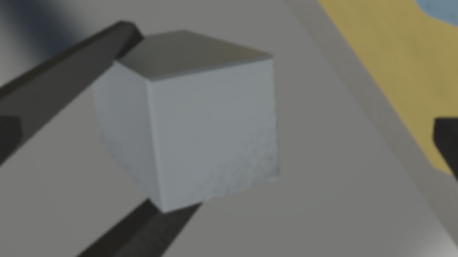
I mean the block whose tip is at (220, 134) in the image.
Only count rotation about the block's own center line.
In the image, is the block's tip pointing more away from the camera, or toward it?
toward
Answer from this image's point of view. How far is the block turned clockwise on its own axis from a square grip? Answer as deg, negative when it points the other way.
30
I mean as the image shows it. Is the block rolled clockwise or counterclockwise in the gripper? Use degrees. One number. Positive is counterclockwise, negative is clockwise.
-30
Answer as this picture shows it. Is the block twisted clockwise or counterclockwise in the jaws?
clockwise
